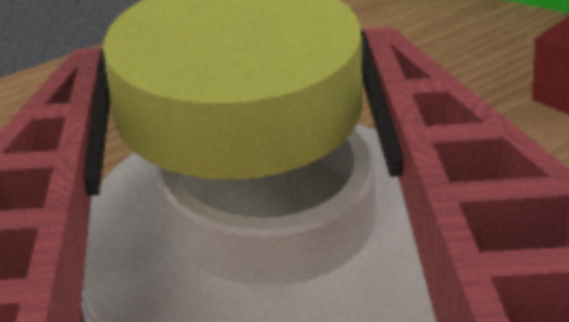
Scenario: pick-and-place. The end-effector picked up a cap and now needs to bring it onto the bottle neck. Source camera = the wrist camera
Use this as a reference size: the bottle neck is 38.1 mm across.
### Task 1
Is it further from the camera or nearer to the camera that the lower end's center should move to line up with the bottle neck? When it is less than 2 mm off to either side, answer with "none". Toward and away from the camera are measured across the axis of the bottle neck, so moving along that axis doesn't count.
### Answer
none
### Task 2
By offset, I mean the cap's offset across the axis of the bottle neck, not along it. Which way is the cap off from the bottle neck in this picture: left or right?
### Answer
left
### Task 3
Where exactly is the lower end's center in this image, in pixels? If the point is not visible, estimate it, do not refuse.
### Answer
(236, 101)
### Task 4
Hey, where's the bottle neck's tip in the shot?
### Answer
(264, 157)
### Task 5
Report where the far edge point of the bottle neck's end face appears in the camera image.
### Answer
(258, 99)
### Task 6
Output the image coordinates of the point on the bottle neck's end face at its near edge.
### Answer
(271, 228)
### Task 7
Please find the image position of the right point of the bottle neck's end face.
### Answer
(368, 151)
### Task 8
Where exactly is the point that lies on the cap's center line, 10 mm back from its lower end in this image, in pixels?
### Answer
(232, 50)
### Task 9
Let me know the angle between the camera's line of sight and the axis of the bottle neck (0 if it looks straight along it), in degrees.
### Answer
53.7
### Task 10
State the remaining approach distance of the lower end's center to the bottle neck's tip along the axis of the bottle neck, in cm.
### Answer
1.10 cm
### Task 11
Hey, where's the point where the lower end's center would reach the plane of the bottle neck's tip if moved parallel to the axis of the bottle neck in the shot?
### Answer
(240, 154)
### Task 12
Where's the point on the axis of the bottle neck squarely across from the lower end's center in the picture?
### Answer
(260, 103)
